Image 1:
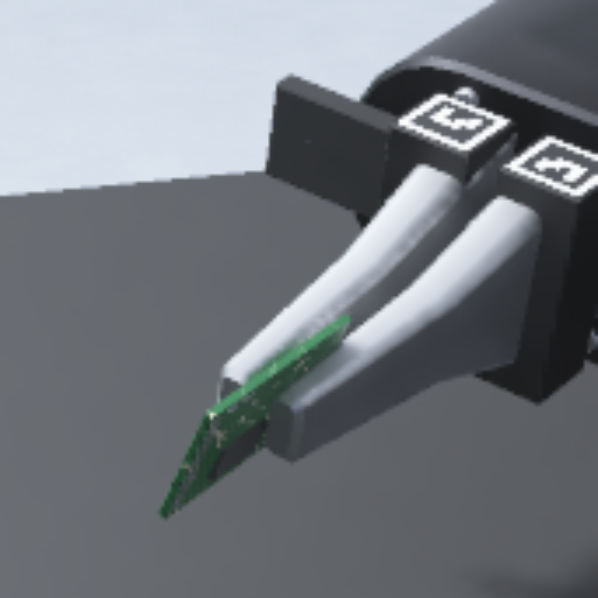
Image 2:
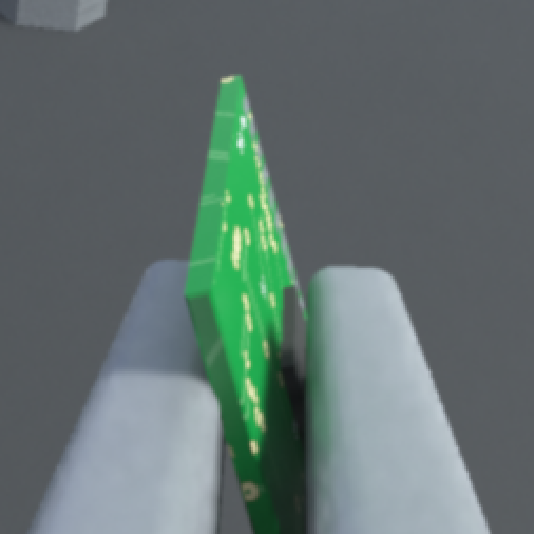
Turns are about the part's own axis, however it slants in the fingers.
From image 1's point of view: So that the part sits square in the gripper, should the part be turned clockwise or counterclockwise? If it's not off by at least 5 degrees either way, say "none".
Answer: Counterclockwise

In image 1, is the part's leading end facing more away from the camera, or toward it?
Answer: Toward
